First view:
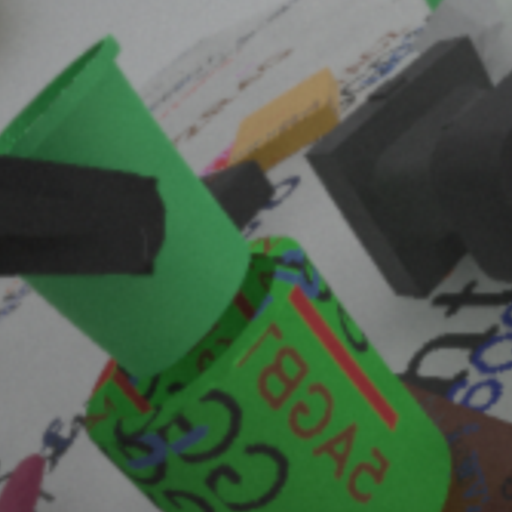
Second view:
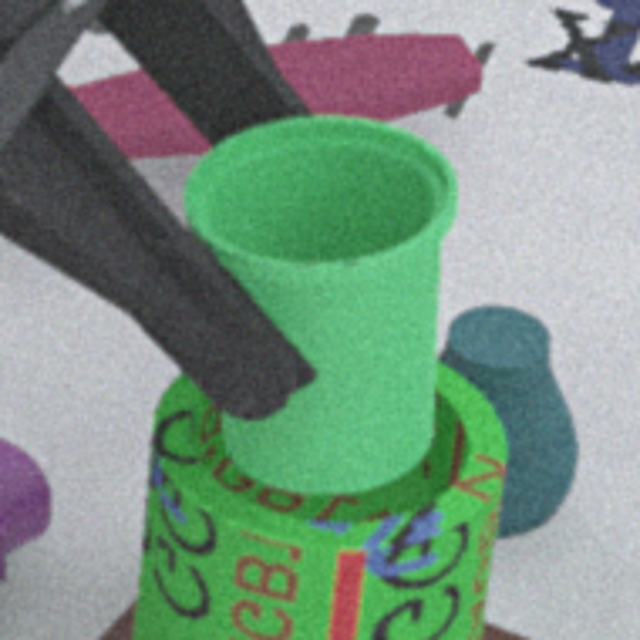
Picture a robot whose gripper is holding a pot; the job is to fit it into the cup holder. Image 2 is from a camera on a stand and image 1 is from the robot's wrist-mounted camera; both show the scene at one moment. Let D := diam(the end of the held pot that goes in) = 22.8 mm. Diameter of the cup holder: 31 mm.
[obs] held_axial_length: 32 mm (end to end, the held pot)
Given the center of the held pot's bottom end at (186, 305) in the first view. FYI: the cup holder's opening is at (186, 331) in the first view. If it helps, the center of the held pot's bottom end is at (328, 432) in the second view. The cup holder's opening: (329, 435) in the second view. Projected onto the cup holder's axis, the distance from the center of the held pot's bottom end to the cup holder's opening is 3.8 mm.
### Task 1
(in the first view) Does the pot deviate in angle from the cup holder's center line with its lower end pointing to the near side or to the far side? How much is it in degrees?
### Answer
Far side, 2°
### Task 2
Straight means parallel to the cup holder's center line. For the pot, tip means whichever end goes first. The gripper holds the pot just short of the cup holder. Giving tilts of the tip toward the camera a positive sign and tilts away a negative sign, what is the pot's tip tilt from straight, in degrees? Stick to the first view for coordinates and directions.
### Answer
-2°
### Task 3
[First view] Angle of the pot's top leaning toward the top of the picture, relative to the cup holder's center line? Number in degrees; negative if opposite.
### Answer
-6
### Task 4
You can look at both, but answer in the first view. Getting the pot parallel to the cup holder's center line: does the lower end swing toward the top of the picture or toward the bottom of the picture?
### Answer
Down
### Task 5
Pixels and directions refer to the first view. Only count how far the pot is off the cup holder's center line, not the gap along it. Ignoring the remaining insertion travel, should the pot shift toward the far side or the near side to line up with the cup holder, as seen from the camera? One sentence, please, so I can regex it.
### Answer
It should shift toward the far side.
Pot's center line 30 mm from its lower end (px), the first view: (29, 131)
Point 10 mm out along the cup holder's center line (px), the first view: (141, 273)
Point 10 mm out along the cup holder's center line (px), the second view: (337, 363)
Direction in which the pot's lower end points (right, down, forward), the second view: [0.09, 0.77, 0.63]
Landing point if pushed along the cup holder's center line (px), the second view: (325, 460)
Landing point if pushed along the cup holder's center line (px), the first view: (204, 327)
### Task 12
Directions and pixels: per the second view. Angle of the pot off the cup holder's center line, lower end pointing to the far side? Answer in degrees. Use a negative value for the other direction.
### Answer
-1
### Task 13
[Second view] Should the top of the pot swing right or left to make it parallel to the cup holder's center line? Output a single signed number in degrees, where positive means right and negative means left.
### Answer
+7
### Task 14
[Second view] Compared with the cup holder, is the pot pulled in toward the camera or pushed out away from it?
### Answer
Pulled in
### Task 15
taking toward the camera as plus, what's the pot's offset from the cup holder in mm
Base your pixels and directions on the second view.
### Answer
+4.5 mm
